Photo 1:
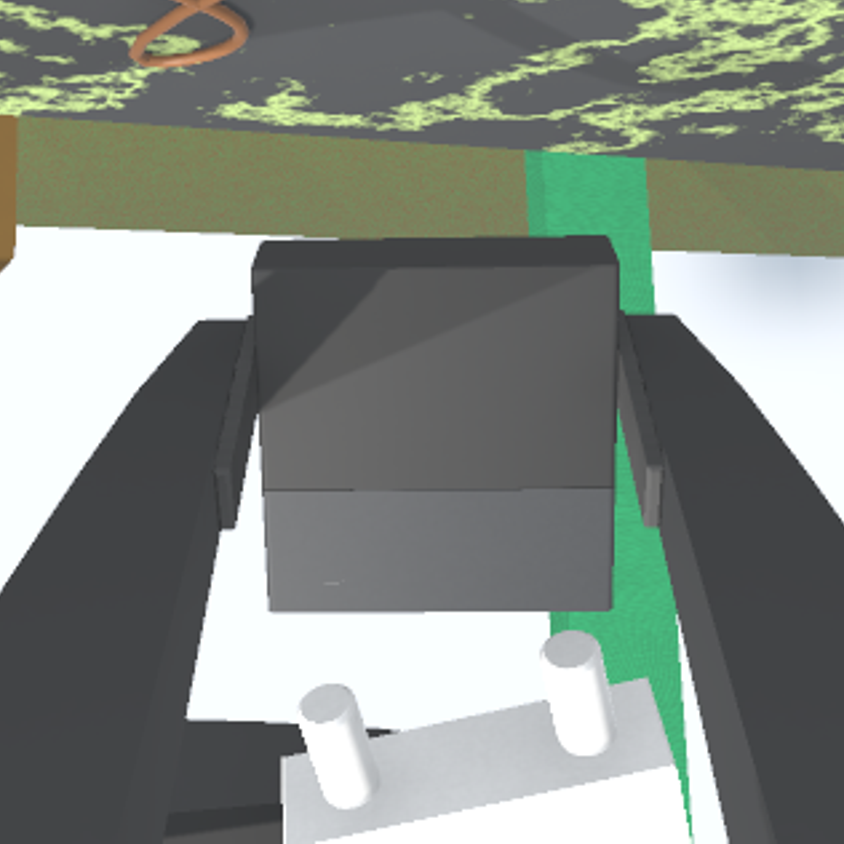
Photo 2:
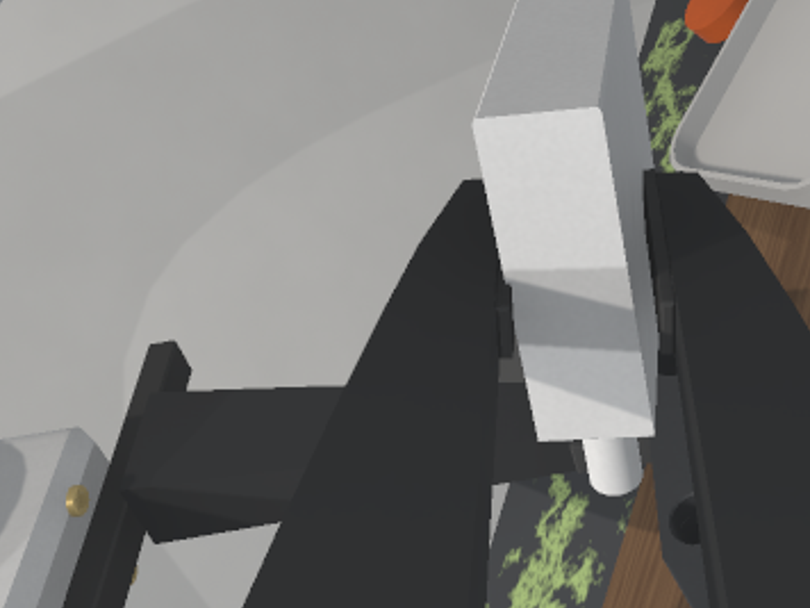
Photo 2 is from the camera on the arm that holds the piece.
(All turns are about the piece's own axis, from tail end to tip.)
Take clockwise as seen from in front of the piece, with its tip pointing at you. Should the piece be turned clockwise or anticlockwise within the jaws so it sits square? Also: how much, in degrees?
6° clockwise

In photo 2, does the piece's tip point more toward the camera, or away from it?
away
